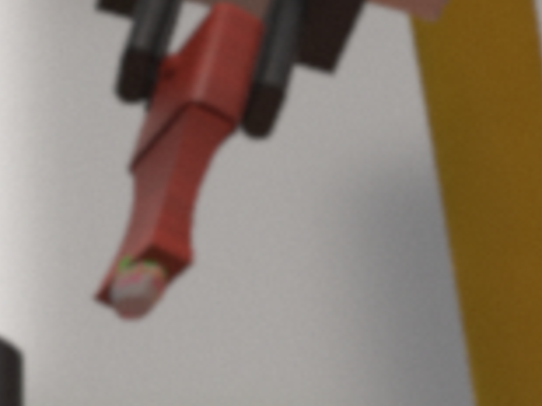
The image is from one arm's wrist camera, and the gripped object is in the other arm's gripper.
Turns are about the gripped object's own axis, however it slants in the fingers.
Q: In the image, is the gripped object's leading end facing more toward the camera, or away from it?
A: Toward

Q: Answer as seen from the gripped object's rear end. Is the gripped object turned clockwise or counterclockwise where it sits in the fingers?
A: Counterclockwise

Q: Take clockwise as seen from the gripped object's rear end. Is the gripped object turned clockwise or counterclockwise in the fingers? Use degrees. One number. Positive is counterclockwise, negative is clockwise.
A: 18

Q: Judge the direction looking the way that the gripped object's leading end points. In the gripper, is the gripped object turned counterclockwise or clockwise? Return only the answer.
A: Counterclockwise
